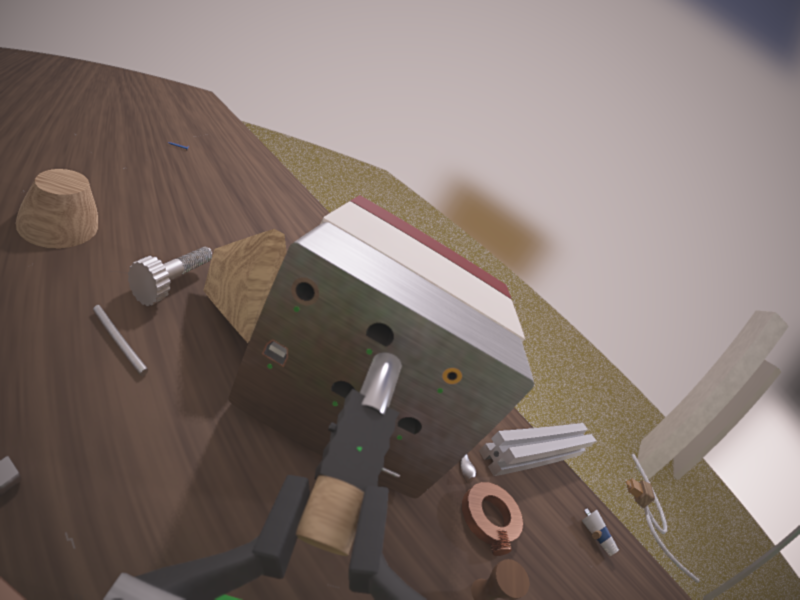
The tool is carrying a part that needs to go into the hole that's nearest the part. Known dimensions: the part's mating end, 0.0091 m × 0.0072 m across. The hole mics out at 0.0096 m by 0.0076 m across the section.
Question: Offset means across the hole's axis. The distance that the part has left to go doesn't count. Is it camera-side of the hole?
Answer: No.

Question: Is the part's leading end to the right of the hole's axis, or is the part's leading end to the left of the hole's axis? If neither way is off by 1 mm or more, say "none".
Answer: right

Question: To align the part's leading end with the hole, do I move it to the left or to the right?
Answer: left
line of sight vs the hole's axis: 30.5 degrees
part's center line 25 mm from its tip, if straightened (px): (373, 413)

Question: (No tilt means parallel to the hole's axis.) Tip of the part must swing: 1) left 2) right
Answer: 1
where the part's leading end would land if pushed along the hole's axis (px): (391, 348)
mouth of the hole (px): (379, 335)
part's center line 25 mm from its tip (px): (364, 426)

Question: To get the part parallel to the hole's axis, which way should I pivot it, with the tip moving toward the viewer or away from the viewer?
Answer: away

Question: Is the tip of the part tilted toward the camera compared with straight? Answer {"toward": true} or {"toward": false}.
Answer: {"toward": true}
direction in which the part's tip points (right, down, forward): [0.23, -0.60, 0.76]
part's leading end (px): (387, 362)
